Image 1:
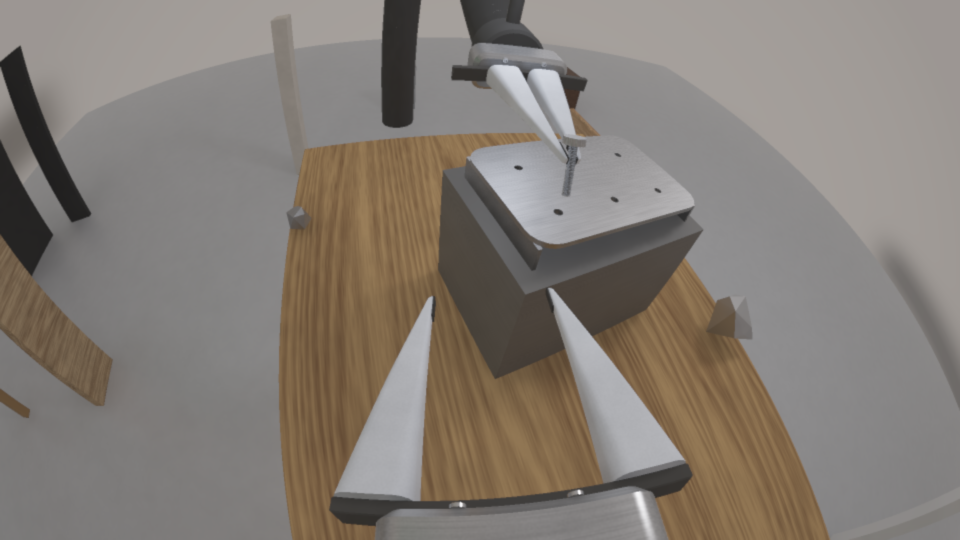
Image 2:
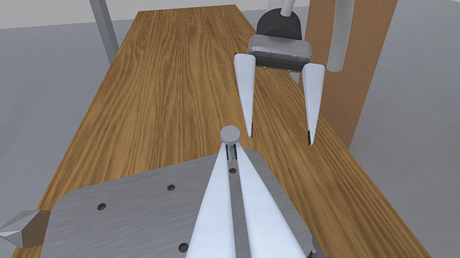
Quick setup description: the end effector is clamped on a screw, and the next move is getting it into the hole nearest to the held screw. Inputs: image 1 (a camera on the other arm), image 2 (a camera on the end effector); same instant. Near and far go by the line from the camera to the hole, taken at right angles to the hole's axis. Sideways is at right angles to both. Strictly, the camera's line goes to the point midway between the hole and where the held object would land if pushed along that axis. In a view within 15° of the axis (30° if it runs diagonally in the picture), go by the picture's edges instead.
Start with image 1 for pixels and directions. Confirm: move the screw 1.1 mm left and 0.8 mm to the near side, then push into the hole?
Not yet. Swing the screw's tail end 9 deg right and 15 deg to the near side, pivoting on its leading end. Then make that move, and slide it straight in.
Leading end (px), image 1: (565, 195)
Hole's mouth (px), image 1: (558, 212)
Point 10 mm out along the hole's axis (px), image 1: (562, 200)
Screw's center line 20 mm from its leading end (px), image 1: (570, 165)
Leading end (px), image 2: (230, 159)
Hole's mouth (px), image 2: (232, 170)
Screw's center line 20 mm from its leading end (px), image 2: (230, 146)
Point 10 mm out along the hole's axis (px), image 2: (232, 162)
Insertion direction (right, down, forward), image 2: [0.04, 0.80, 0.60]
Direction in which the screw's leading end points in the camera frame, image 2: [0.02, 0.59, 0.81]
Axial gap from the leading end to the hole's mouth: 14.2 mm
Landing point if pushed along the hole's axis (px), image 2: (231, 171)
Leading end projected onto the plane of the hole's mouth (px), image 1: (560, 212)
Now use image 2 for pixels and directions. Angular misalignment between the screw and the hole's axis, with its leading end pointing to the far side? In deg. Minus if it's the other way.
+17
